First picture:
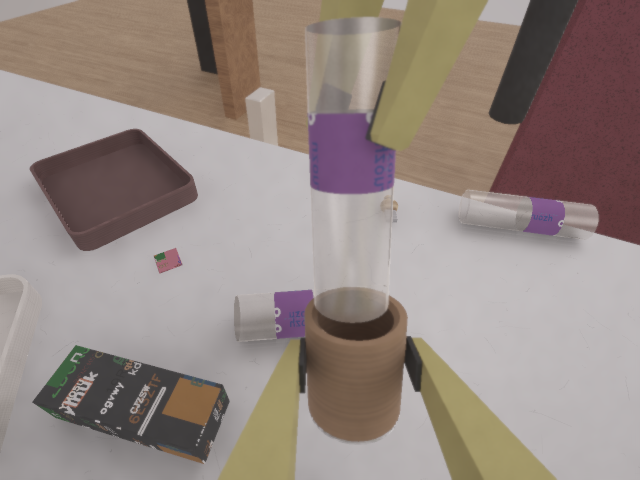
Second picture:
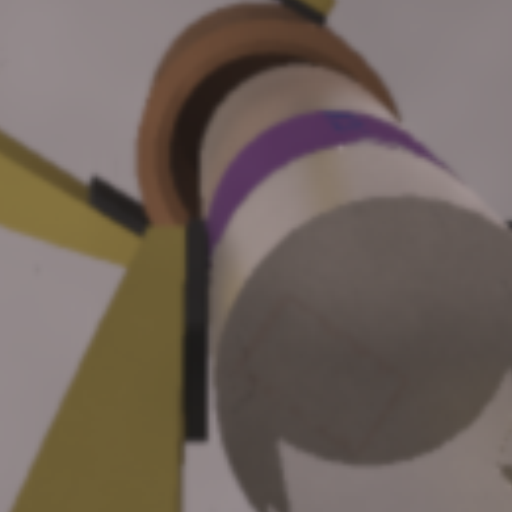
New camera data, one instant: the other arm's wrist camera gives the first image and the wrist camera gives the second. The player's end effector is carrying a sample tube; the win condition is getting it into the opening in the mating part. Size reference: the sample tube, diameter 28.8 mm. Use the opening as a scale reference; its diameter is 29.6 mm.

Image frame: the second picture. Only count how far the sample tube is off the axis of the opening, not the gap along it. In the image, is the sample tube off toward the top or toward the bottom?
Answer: Bottom
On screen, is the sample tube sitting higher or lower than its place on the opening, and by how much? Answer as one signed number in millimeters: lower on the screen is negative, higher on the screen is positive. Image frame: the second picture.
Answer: -1.0 mm
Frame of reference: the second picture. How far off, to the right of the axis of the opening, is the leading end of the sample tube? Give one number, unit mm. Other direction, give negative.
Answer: 4.2
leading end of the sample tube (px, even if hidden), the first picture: (350, 303)
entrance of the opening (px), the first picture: (355, 312)
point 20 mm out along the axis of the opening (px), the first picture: (356, 266)
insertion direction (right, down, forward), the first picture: [0.03, 0.93, 0.36]
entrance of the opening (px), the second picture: (270, 157)
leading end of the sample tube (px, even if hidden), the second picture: (300, 166)
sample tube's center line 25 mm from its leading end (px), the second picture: (316, 201)
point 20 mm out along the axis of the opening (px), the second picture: (278, 183)
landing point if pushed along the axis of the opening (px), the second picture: (299, 164)
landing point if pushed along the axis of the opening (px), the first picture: (350, 306)
